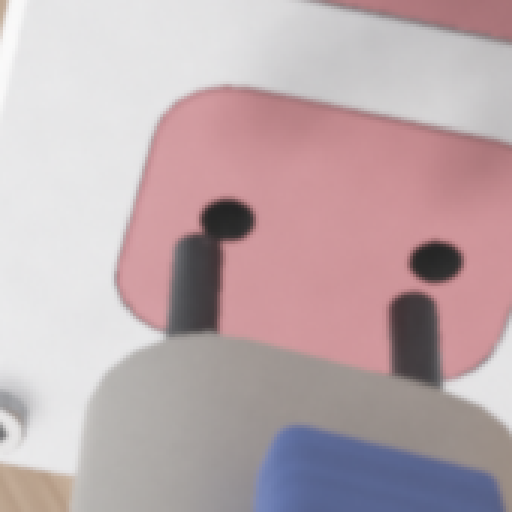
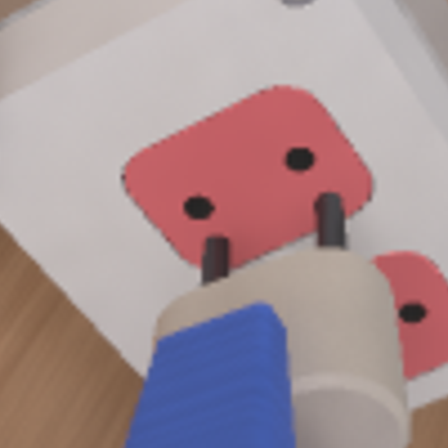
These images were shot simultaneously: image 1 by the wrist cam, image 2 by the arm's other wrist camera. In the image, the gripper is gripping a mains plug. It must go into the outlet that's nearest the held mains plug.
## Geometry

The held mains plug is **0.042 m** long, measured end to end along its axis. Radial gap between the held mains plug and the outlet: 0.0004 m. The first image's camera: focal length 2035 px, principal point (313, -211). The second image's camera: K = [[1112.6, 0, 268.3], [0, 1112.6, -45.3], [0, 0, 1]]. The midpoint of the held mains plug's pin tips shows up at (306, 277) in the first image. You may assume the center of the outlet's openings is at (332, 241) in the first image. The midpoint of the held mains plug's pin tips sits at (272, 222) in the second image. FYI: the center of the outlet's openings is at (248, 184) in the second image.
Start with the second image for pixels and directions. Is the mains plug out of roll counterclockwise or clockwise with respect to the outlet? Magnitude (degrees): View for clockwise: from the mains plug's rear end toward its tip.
clockwise, 5 deg
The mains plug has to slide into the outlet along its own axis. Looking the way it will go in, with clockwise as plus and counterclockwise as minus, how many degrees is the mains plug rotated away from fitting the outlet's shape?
+5°
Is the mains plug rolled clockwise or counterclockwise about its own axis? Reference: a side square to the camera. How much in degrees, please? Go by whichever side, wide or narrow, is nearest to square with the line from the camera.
counterclockwise, 26 deg
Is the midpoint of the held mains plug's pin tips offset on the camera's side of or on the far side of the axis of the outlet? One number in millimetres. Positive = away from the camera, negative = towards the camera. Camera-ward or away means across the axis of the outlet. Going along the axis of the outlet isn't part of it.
0.5
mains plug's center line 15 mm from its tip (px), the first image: (305, 409)
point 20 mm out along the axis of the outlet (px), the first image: (334, 407)
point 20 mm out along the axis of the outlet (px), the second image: (246, 274)
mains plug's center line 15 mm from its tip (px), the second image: (272, 293)
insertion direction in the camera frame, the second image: [0.00, -0.46, 0.89]
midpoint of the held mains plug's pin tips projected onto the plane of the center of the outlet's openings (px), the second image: (272, 186)
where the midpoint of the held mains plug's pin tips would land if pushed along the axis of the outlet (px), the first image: (306, 213)
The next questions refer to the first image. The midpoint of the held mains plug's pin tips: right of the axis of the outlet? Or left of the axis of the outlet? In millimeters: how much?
left, 2.3 mm
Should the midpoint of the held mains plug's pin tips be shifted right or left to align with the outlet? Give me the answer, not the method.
right
